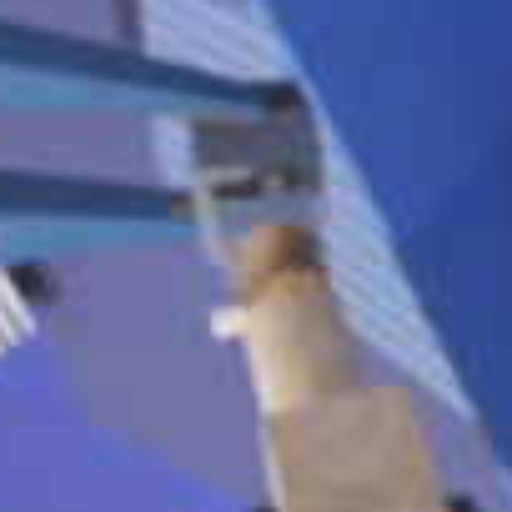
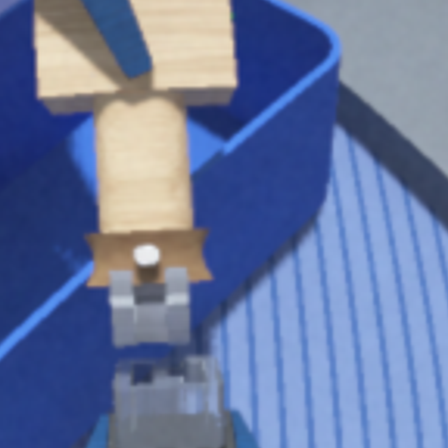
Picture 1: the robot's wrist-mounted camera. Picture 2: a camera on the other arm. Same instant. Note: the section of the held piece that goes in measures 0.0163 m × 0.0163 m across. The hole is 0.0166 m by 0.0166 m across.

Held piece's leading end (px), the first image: (264, 228)
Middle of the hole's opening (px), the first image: (261, 212)
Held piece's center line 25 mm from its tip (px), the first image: (296, 333)
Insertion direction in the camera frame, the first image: [-0.06, -0.86, 0.50]
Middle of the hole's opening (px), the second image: (168, 371)
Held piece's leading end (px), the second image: (152, 340)
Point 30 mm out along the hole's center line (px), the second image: (161, 238)
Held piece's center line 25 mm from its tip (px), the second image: (146, 228)
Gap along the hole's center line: 7 mm
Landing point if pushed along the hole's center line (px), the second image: (154, 371)
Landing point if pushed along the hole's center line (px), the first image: (261, 199)

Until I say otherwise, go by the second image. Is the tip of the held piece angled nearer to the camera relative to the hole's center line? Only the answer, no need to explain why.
Yes

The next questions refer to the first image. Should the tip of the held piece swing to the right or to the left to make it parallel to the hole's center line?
Right
